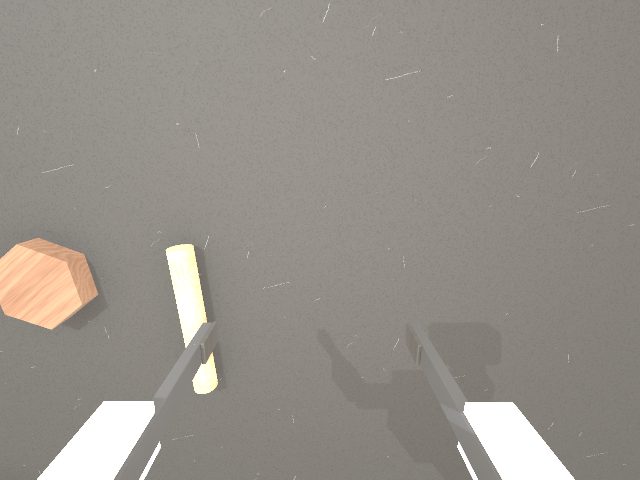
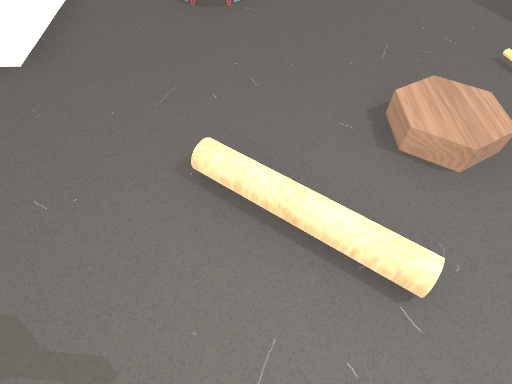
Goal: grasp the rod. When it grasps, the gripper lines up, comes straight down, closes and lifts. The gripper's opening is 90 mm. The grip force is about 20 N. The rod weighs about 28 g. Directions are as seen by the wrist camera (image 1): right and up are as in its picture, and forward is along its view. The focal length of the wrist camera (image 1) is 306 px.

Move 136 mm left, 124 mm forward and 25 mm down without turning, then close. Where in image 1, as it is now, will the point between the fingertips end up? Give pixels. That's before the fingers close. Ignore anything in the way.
[162, 318]

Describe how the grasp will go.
It's held firmly, and lifts cleanly.

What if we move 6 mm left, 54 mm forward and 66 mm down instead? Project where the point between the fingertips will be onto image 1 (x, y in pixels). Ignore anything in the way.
[304, 406]

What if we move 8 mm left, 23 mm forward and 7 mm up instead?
[299, 307]

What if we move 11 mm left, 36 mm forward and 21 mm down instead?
[294, 347]

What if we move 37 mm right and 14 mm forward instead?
[382, 323]

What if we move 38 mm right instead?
[390, 331]

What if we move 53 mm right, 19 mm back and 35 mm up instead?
[436, 262]

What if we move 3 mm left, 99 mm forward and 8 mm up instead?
[311, 284]
